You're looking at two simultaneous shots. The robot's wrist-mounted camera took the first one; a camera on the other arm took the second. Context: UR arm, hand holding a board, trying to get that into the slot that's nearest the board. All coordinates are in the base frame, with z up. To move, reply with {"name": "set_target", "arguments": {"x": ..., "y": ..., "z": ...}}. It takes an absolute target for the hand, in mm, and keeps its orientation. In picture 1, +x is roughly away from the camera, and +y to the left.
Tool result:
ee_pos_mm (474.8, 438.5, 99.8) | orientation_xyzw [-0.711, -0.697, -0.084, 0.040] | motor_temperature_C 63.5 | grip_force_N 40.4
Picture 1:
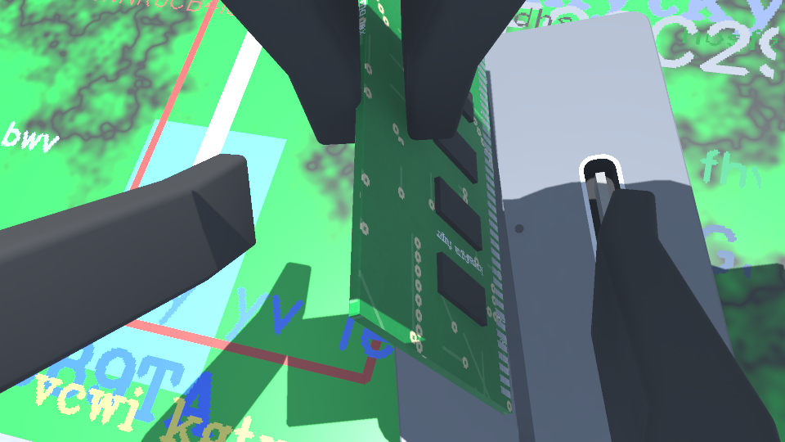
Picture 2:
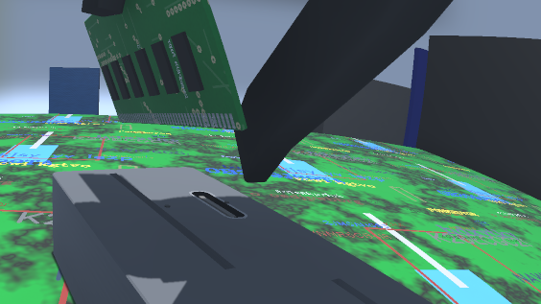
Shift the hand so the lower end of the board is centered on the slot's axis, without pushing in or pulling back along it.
{"name": "set_target", "arguments": {"x": 476.5, "y": 438.6, "z": 99.8}}

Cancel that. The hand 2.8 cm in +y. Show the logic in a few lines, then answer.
Now at (474.8, 438.5, 99.8)
Move by (0.0, 28.0, 0.0)
x: 474.8 + 0.0 = 474.8
y: 438.5 + 28.0 = 466.5
z: 99.8 + 0.0 = 99.8
So: {"name": "set_target", "arguments": {"x": 474.8, "y": 466.5, "z": 99.8}}

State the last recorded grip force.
40.4 N
